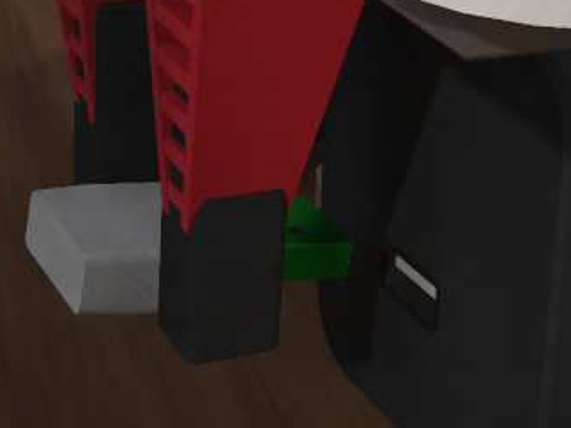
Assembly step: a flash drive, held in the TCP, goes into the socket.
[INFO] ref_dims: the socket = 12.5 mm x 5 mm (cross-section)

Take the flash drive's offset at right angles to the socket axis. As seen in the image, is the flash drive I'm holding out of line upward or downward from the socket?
upward

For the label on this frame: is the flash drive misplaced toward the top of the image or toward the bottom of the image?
Top

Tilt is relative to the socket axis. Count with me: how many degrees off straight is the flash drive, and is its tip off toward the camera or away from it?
5.3 degrees, away from the camera.

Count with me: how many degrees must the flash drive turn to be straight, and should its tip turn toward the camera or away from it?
5.3 degrees, toward the camera.

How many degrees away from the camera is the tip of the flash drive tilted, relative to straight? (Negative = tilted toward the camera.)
5.3°

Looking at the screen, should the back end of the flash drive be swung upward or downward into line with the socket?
downward

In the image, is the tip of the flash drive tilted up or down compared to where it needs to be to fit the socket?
down

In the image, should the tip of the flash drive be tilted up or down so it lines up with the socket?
up

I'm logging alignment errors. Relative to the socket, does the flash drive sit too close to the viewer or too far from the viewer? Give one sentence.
It sits too close to the viewer.

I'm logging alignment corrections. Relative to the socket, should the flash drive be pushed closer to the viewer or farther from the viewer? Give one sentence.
It should be pushed farther from the viewer.

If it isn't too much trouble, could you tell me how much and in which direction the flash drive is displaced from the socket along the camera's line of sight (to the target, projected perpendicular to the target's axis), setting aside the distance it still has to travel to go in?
3 mm toward the camera
